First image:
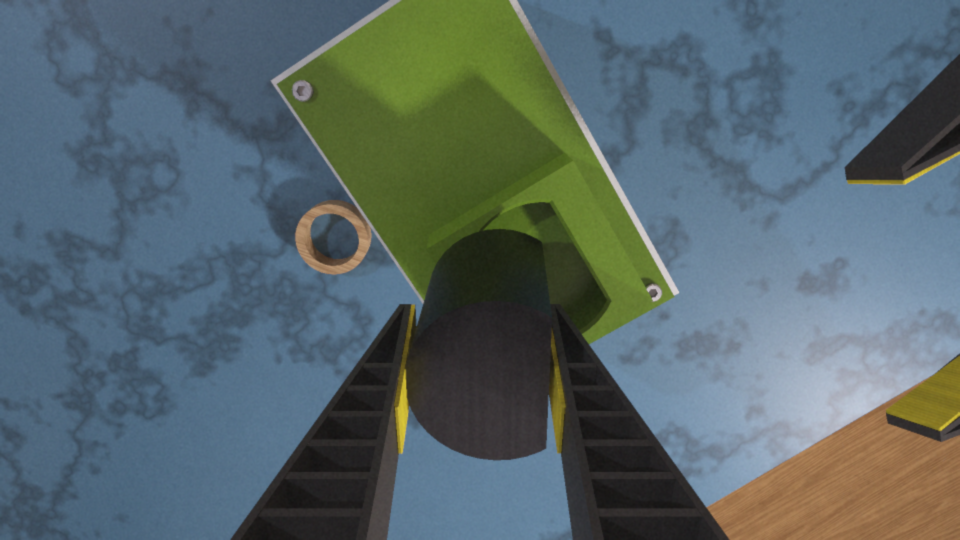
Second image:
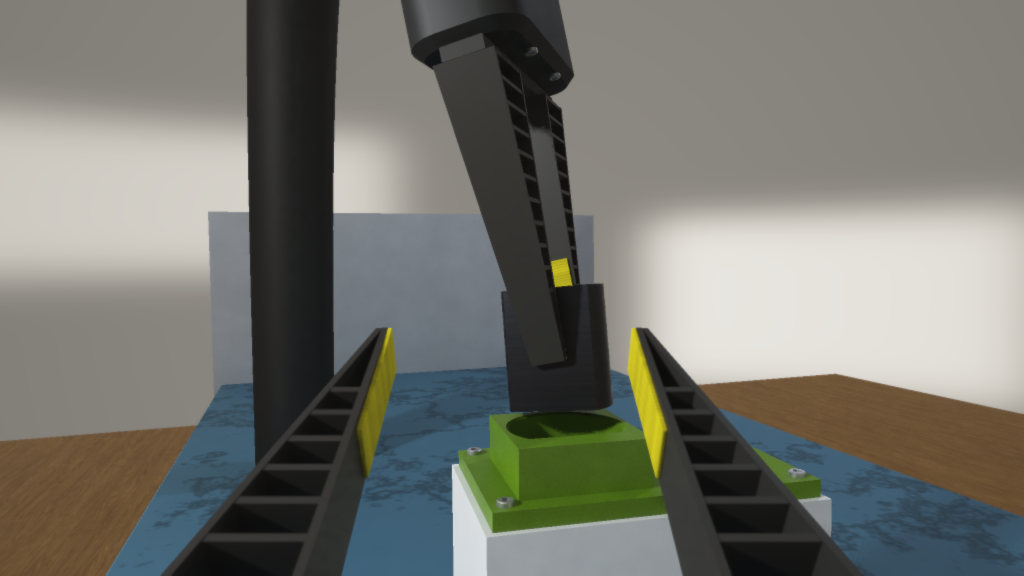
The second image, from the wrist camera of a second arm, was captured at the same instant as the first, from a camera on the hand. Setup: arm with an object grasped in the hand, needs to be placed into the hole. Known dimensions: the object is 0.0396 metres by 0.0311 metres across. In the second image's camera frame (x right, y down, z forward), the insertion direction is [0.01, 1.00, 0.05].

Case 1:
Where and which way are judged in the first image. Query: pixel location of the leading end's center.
[499, 296]
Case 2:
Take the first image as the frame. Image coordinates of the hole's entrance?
[541, 275]
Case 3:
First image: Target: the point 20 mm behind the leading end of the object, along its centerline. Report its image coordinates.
[498, 329]
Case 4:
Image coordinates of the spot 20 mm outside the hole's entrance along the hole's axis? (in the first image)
[549, 299]
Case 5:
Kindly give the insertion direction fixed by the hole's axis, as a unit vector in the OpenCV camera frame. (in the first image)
[-0.01, -0.29, 0.96]
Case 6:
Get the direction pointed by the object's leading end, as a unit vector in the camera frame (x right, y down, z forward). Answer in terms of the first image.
[0.04, -0.37, 0.93]
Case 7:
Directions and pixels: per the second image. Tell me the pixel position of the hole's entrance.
[565, 425]
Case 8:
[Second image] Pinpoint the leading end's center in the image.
[561, 406]
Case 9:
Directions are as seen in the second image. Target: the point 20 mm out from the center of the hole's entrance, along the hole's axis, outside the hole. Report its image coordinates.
[565, 371]
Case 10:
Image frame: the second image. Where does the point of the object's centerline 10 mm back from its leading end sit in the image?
[559, 380]
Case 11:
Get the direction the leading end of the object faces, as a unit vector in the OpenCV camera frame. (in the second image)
[0.08, 1.00, -0.03]
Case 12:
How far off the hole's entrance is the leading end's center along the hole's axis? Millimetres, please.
4.3 mm
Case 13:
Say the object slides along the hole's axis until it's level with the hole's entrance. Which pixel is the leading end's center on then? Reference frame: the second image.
[561, 417]
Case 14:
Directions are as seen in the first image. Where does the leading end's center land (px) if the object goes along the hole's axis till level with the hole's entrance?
[498, 291]
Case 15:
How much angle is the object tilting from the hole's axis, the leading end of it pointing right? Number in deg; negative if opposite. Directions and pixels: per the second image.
+4
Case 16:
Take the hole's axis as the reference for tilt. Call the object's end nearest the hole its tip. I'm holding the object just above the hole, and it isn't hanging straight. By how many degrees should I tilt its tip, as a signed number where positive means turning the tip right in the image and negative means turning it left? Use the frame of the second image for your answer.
-4°
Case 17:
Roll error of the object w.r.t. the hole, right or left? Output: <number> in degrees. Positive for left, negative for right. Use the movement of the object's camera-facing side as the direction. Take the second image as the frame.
+32
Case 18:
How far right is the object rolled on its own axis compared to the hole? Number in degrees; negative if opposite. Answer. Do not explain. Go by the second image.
-32
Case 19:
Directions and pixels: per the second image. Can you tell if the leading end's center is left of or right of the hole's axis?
Left
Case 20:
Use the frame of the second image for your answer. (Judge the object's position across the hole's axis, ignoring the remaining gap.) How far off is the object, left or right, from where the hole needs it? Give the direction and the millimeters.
1.7 mm left
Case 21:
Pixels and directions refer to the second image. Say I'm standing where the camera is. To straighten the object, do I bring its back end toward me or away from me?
Toward
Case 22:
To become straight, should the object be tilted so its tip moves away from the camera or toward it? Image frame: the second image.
It should be tilted so its tip moves away from the camera.
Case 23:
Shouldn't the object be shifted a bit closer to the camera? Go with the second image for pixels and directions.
Yes
